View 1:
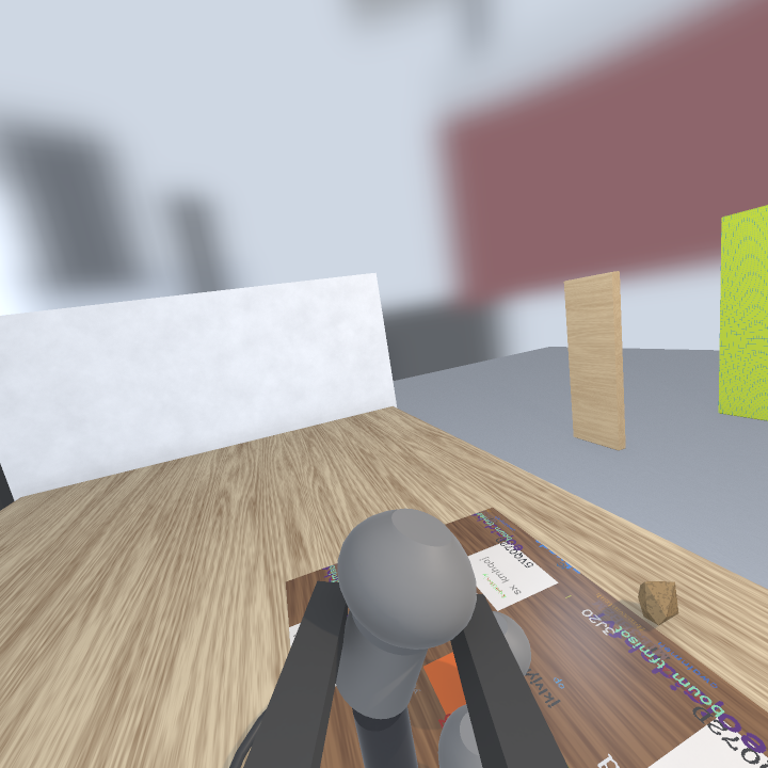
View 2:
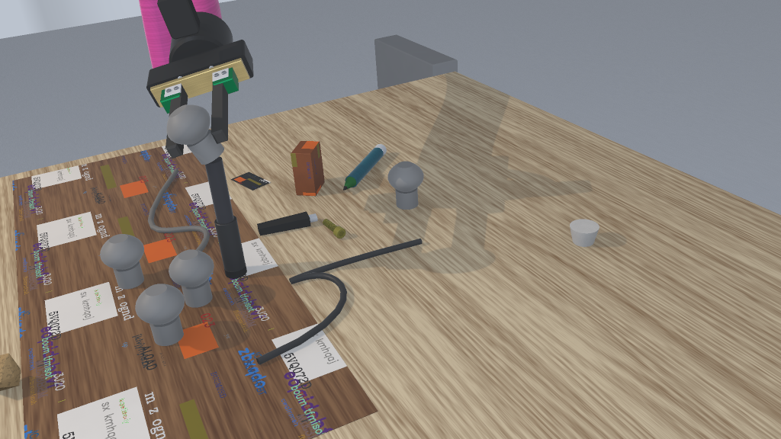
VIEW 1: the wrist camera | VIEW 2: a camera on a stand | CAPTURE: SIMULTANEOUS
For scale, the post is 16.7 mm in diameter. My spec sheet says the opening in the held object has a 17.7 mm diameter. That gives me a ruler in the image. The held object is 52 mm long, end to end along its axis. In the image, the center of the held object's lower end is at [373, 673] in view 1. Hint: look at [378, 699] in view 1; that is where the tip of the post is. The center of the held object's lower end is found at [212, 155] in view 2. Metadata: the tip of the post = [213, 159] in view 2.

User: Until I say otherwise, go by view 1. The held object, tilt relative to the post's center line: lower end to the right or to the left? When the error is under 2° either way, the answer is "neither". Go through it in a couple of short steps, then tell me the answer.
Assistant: Lower end at [373, 673]
50 mm back along its center line: [419, 533]
If it were straight, that would be at [345, 532]
The difference has a component of 71.6 px to the right
At about 3.42 px/mm, that's 71.6 / 3.42 = 20.9 mm
Its upper end leans asin(20.9 / 50) = 25° that way, so its lower end points to the left
Answer: Left
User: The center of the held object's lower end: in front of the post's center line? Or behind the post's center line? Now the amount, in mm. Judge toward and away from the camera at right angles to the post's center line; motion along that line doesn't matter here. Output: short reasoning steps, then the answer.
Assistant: View 1: lower end at [373, 673], post at [378, 699]
View 2: lower end at [212, 155], post at [213, 159]
Let g be the gap along the axis, d the offset away from view 1's camera, and s the offset to the right in view 1
s ≈ -0.2 mm
In view 1 it looks 6.4 mm out along the axis: 0.62 g + 0.78 d = 6.4
In view 2 it looks 3.6 mm out along the axis: 0.92 g - 0.39 d - 0.02 s = 3.6
Solving: g = 5.5 mm, d = 3.8 mm
Answer: 3.8 mm behind
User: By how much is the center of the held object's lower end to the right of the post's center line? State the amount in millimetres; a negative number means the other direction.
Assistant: -0.2
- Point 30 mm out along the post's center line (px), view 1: [362, 617]
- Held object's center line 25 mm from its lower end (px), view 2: [196, 135]
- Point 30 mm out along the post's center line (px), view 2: [207, 130]
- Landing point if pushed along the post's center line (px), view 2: [213, 161]
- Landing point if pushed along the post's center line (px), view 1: [375, 688]
